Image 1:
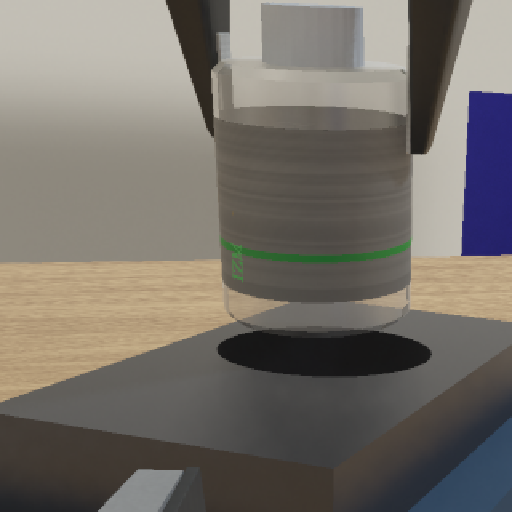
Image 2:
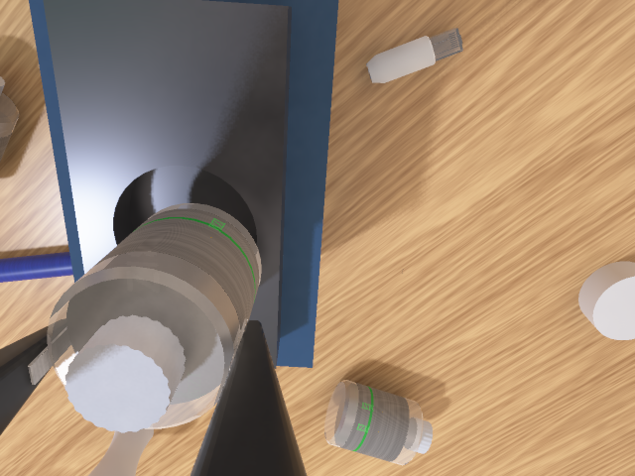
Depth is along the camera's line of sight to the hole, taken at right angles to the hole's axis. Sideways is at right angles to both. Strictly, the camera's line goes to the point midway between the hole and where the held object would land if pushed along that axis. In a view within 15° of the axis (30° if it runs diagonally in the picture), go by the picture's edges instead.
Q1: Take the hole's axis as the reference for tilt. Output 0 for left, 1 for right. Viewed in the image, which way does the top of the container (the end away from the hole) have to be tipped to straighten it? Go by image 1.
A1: 1

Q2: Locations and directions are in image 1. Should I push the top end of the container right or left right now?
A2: Right

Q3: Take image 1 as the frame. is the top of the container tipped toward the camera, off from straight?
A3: yes

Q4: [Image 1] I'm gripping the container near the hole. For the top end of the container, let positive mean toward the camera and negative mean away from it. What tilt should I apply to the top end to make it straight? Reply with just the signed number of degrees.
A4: -5

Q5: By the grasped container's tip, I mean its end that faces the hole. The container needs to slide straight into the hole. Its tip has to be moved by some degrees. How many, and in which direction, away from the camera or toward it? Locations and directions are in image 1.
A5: 5 degrees, toward the camera.

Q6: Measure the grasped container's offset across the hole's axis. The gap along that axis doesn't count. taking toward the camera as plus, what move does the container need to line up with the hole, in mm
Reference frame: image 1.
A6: +9 mm

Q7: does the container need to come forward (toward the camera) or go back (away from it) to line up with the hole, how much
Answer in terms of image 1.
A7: forward, 9 mm

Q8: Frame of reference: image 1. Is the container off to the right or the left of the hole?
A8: It's off to the left.

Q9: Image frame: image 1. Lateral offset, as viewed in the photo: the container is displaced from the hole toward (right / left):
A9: Left
